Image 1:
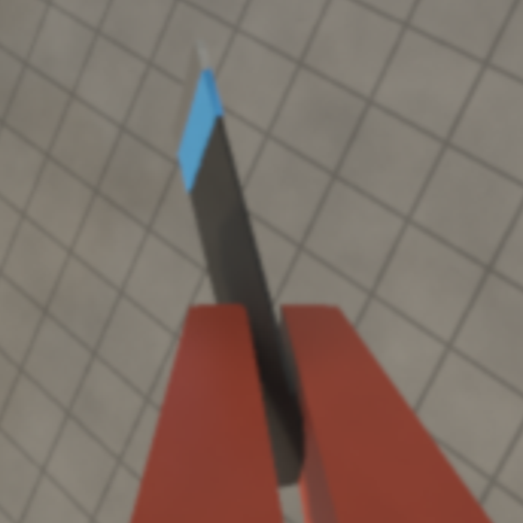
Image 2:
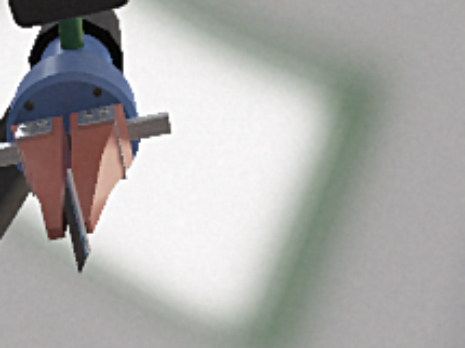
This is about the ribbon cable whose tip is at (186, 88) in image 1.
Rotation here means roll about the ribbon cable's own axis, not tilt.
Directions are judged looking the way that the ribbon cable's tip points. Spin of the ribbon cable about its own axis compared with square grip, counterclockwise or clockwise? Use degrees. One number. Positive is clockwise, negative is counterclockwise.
5

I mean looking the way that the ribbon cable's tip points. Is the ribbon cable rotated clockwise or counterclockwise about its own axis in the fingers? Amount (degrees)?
Clockwise, 5°

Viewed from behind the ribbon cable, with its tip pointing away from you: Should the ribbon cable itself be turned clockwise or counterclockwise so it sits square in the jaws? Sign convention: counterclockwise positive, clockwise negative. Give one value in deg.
5
